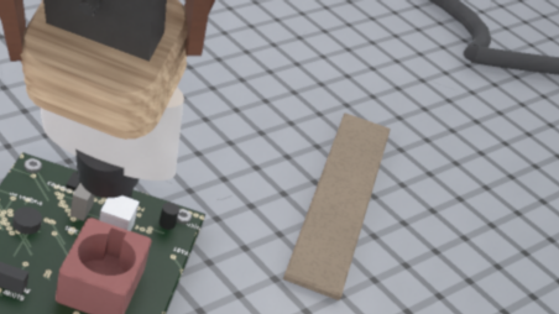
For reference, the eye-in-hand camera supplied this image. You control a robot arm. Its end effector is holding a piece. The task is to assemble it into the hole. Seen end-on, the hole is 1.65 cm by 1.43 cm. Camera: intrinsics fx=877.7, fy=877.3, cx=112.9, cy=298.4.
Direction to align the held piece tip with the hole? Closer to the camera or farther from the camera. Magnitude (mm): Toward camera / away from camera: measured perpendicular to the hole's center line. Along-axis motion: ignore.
2.7 mm farther
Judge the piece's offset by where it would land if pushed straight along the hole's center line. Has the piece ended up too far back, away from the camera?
No
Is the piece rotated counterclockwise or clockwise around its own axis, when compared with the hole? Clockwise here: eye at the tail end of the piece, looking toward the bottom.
Clockwise
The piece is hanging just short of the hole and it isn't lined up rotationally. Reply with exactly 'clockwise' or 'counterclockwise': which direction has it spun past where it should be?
clockwise
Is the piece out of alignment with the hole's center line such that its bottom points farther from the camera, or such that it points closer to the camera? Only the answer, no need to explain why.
Farther
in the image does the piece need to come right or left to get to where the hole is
right
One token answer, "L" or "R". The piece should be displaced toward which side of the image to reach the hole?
R
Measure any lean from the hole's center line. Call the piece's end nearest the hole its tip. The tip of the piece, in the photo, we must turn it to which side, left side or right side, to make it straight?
left
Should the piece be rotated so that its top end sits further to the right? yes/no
yes
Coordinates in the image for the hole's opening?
(106, 254)
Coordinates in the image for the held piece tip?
(109, 171)
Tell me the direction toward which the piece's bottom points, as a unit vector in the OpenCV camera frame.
[0.01, 0.36, 0.93]
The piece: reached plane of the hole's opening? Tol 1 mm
No
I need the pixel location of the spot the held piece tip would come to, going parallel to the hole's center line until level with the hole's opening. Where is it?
(93, 259)
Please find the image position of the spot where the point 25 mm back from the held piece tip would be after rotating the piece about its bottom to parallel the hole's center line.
(127, 73)
